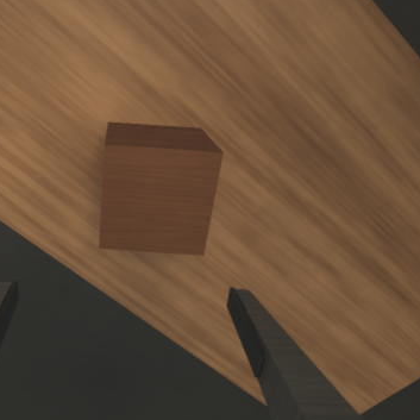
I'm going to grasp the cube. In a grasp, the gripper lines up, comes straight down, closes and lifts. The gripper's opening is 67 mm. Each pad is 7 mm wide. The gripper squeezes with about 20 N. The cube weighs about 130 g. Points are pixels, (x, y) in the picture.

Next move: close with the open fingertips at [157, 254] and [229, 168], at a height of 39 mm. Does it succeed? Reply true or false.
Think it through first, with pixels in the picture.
Way in: clear.
The fingers overlap it by 20 mm from their tips.
They meet a corner or a slope.
That's too steep for friction to hold.
Answer: false
